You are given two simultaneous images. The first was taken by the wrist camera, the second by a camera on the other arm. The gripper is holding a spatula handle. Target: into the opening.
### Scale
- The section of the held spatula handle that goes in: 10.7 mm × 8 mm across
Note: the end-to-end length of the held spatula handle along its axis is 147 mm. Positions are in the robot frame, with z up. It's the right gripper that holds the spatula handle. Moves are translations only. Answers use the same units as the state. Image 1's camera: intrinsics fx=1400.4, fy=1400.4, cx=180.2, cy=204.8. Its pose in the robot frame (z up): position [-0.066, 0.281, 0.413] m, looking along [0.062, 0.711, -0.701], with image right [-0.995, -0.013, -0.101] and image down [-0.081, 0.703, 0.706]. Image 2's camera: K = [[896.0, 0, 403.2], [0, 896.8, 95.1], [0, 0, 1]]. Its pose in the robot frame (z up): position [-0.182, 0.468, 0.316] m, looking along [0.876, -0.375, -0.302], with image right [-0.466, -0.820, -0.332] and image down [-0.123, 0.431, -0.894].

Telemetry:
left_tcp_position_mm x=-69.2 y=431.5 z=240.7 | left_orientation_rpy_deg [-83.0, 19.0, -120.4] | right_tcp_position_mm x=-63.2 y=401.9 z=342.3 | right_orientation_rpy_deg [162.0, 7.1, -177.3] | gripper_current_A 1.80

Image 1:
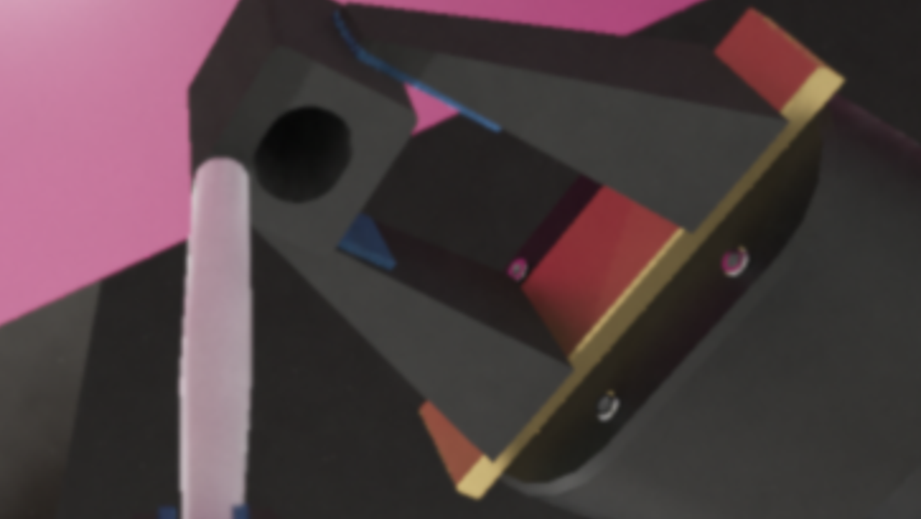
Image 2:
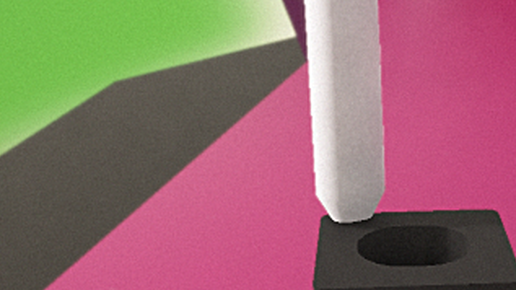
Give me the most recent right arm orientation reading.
[162.0, 7.1, -177.3]
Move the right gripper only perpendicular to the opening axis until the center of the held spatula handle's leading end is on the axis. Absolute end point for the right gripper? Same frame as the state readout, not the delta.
x=-75.6 y=398.5 z=339.8
